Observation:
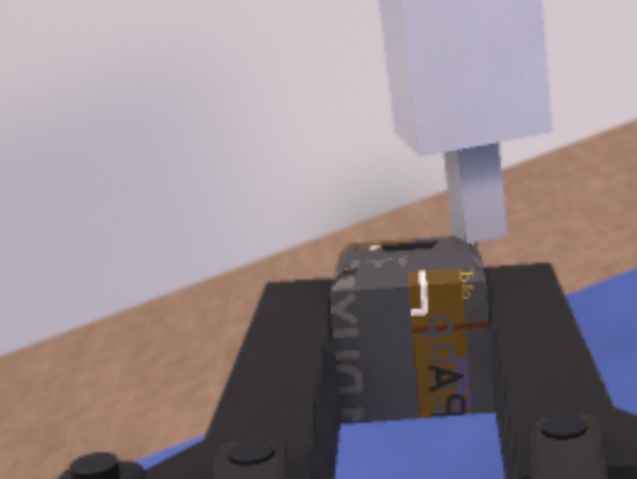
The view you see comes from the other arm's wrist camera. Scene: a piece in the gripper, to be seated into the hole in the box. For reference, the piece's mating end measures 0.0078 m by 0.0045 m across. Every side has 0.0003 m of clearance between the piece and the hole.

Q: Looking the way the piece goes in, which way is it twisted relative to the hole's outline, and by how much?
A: Counterclockwise, 14.7°
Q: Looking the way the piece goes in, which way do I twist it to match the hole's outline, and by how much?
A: Clockwise, 14.7°
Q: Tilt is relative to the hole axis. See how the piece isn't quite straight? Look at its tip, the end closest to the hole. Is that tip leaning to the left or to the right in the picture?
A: Right
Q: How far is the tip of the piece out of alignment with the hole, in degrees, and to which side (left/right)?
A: 2.2 degrees, right
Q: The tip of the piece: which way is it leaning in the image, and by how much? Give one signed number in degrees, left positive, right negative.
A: -2.2°
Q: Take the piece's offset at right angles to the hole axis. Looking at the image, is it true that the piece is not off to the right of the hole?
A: No
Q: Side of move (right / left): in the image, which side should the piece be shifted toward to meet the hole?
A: Left
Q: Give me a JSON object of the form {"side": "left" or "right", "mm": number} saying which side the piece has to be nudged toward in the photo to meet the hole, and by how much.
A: {"side": "left", "mm": 10.7}
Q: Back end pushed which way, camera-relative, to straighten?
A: Away from the camera.
